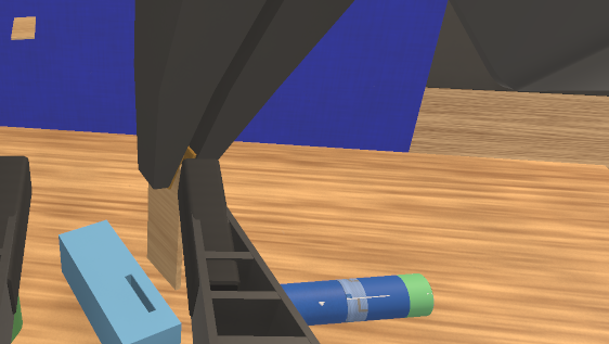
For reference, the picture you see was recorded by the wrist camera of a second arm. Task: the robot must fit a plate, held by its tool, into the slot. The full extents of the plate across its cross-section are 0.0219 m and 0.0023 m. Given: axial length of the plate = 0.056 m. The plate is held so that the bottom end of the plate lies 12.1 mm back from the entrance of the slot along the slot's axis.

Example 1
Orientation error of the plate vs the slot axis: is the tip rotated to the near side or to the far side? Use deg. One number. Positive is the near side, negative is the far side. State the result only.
2

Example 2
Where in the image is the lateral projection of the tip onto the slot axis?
(139, 270)

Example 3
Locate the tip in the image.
(163, 273)

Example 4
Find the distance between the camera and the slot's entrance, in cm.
26.2 cm

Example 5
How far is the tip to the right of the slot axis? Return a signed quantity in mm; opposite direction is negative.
10

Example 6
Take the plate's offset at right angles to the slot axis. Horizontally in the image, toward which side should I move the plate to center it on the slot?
The left.

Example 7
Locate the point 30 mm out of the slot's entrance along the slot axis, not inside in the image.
(139, 237)

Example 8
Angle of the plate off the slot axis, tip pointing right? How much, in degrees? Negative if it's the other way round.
-1

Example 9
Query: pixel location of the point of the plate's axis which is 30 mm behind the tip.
(165, 213)

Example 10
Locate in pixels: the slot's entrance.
(139, 292)

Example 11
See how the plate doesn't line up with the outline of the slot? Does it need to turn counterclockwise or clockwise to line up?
clockwise

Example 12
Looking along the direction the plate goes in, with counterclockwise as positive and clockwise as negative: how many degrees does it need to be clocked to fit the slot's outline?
-3°

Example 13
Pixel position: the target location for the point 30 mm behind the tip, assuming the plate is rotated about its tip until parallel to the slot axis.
(164, 214)

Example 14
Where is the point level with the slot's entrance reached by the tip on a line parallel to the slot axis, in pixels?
(162, 294)
